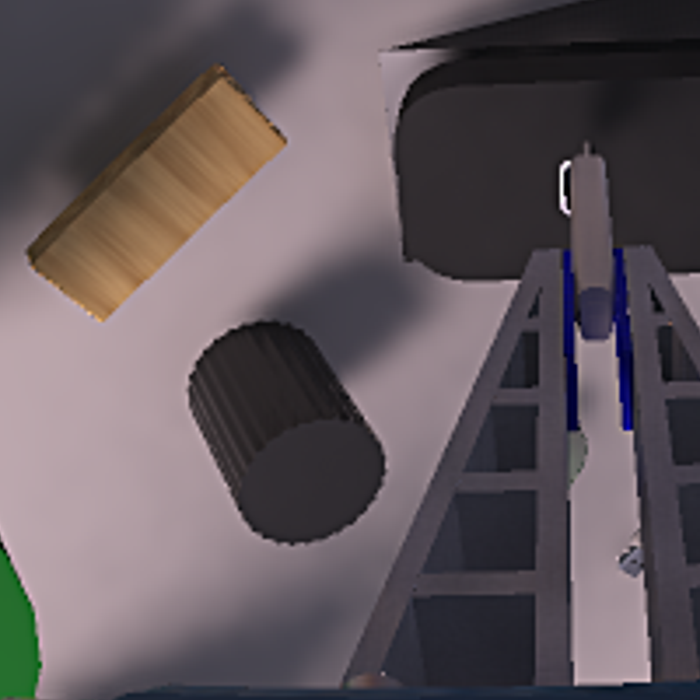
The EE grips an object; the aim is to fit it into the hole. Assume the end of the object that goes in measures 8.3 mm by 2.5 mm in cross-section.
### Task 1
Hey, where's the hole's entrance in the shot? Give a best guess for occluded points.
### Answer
[573, 188]

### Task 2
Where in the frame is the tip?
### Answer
[587, 166]

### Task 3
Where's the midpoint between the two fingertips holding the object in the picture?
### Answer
[593, 285]

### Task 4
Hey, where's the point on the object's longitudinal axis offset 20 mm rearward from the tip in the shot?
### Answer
[590, 226]

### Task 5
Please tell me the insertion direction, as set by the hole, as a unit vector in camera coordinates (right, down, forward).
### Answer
[0.00, -0.56, 0.83]

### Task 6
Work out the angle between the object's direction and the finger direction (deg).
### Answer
4

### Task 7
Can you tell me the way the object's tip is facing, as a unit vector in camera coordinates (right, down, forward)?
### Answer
[0.00, -0.48, 0.88]

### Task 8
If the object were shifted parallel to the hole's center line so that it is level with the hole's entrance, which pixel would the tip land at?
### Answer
[585, 137]

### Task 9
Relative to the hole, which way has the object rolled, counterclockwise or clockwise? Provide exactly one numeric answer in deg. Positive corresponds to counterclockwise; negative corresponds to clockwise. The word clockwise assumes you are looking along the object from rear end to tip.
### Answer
0

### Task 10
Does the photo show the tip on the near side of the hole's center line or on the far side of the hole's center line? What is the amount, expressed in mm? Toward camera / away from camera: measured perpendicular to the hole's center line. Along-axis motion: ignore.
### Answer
9 mm to the near side

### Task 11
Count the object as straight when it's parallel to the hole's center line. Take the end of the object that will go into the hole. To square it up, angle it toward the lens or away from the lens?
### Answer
Toward the lens

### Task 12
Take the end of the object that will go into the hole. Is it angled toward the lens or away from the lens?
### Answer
Away from the lens

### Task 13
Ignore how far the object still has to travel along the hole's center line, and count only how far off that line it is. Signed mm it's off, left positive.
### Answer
-2 mm

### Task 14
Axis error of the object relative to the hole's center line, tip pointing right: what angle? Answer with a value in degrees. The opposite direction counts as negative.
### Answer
0

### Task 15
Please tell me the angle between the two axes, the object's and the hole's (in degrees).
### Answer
5
